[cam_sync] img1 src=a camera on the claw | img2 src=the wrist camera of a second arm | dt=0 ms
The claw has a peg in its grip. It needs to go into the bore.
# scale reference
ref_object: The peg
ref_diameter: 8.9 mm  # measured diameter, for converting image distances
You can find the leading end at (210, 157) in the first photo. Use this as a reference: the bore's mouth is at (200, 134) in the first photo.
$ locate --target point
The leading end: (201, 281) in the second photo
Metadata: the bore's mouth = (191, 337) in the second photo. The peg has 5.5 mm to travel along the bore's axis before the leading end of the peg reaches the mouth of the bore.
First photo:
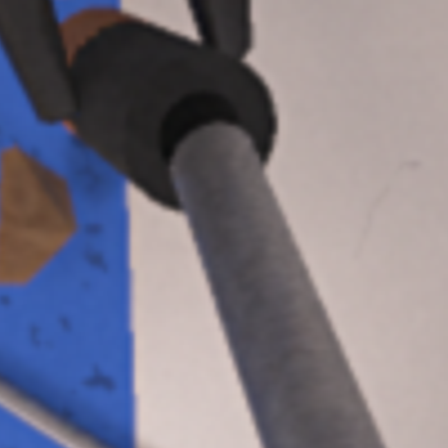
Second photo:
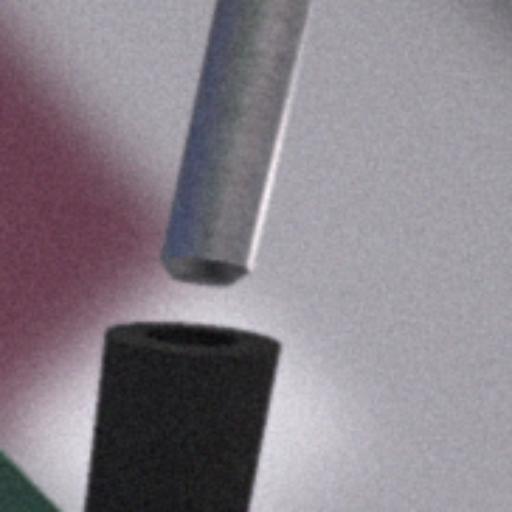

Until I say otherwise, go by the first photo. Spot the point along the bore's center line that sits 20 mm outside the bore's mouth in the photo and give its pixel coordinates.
(256, 169)

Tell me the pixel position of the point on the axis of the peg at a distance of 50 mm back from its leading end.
(315, 431)

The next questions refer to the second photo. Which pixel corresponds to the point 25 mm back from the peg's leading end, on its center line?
(259, 21)

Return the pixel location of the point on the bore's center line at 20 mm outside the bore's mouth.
(224, 125)

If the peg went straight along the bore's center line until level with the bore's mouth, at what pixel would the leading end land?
(192, 334)

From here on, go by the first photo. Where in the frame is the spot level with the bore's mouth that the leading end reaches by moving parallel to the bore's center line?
(196, 148)

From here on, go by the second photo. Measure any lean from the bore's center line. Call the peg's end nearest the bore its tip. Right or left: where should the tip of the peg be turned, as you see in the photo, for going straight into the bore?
right

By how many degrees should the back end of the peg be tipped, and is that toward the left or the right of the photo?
4°, toward the left.

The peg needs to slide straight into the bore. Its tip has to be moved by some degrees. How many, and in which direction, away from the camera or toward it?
15 degrees, away from the camera.

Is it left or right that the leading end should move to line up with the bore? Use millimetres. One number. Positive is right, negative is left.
-0.1

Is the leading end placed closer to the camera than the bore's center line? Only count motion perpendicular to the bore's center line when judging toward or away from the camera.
No
